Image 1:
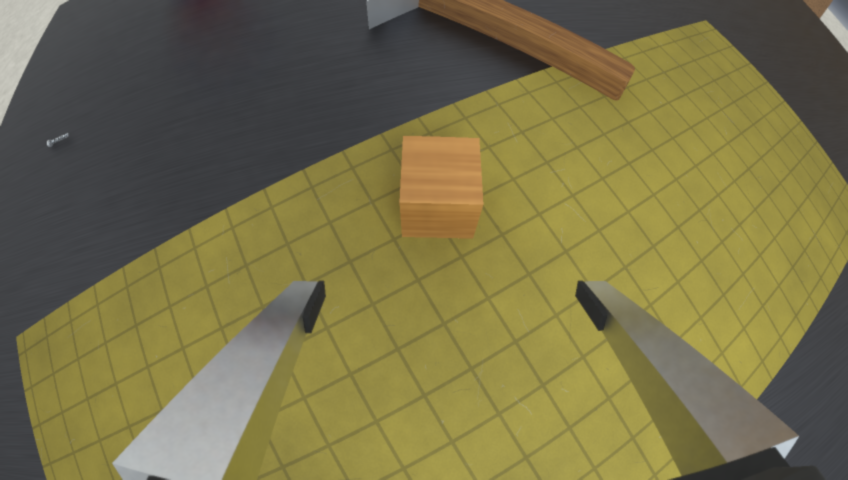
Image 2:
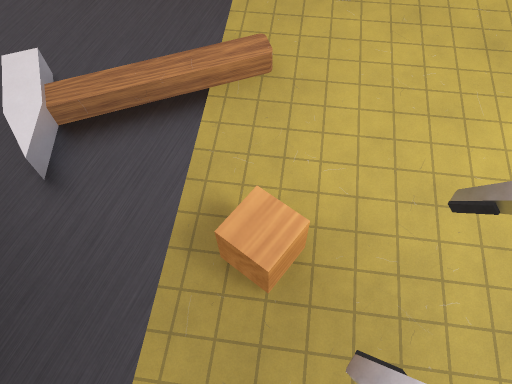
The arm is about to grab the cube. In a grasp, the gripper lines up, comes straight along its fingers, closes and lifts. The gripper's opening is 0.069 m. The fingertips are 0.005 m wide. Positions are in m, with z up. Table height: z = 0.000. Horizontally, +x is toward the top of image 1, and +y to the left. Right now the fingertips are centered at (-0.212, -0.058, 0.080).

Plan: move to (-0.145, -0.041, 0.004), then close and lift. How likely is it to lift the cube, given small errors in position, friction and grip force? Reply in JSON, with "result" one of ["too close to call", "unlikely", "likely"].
{"result": "too close to call"}

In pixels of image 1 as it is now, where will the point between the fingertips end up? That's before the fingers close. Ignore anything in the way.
(404, 203)

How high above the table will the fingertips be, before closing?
0.004 m

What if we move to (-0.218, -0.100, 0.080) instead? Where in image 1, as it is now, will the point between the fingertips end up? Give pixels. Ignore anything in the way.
(603, 305)

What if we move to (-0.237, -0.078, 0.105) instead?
(566, 371)

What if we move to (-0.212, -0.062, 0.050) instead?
(460, 315)

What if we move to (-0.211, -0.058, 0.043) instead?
(446, 316)
